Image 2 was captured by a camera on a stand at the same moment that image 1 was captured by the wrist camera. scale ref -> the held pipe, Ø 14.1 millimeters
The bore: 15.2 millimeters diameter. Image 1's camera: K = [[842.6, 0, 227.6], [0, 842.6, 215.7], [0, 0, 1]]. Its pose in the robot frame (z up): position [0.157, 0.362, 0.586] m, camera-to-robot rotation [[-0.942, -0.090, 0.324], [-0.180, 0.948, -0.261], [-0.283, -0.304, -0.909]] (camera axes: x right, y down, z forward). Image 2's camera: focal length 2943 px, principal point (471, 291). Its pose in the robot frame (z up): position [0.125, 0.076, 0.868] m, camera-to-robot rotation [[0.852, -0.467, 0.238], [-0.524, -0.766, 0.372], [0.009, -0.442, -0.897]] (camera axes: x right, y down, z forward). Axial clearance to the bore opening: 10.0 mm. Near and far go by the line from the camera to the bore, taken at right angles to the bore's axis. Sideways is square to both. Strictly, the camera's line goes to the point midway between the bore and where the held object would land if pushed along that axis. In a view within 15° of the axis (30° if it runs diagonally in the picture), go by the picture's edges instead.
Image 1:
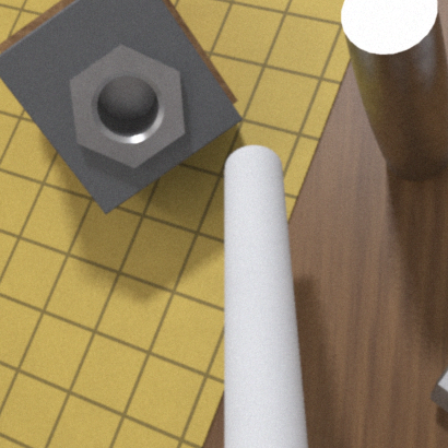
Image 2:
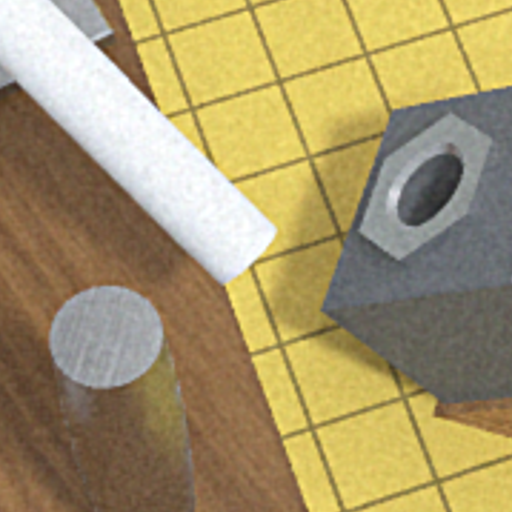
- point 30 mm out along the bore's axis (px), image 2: (311, 92)
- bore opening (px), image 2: (424, 185)
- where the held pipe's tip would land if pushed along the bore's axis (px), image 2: (285, 284)
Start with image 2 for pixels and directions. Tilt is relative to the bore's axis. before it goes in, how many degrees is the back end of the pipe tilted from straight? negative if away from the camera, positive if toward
-22°
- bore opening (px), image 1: (128, 107)
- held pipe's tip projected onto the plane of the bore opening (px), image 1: (247, 160)
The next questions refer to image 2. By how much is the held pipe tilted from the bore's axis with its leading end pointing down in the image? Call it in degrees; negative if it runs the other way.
7
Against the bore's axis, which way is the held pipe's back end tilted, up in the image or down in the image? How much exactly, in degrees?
7 degrees up
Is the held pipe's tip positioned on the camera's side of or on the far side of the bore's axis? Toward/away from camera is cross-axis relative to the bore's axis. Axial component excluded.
far side
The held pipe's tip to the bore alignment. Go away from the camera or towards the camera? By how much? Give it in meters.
0.0156 m towards
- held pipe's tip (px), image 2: (247, 256)
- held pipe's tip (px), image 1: (253, 169)
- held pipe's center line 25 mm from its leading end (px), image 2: (148, 156)
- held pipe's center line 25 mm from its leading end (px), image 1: (256, 235)
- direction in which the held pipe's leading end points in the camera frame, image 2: [0.68, 0.69, 0.24]
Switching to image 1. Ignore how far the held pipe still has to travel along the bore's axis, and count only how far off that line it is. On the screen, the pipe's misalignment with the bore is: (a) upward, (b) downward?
(b) downward
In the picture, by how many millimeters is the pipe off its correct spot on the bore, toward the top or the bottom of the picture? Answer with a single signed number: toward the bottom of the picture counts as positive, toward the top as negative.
+14.0 mm
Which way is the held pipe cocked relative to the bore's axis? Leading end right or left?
right
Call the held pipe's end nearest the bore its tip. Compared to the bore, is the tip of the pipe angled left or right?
Right.
